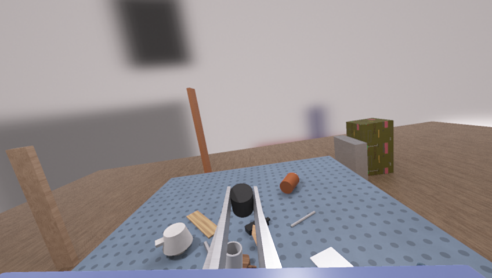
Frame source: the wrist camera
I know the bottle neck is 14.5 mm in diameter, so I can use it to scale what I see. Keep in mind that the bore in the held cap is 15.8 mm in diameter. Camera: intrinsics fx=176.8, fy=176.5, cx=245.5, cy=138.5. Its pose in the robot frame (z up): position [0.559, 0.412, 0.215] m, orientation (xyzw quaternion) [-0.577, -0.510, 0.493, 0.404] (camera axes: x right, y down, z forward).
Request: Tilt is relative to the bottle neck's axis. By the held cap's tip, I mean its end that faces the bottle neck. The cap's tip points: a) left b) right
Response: b
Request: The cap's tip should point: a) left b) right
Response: a
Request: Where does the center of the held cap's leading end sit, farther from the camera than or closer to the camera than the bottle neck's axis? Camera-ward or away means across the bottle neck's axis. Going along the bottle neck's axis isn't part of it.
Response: farther
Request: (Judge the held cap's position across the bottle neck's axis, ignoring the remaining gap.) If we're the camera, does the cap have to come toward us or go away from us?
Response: toward us
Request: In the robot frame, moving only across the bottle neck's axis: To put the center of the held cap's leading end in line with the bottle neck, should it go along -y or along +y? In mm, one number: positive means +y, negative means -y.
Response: -7.2
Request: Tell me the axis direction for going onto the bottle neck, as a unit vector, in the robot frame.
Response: [0.00, -0.16, -0.99]
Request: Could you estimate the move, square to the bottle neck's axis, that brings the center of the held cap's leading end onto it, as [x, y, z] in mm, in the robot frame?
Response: [21.1, -7.2, 1.2]
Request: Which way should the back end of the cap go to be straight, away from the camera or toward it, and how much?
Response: Away from the camera, 24 degrees.
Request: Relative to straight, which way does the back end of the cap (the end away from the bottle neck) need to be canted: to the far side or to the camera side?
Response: Far side
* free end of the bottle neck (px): (232, 248)
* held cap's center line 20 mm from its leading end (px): (241, 192)
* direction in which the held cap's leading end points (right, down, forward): [0.07, 0.82, 0.58]
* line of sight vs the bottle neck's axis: 47 degrees
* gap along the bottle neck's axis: 20.8 mm
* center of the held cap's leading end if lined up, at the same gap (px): (232, 224)
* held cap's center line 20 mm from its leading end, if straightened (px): (243, 186)
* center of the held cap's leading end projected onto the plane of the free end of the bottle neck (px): (243, 229)
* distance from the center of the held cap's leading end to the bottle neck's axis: 22.3 mm
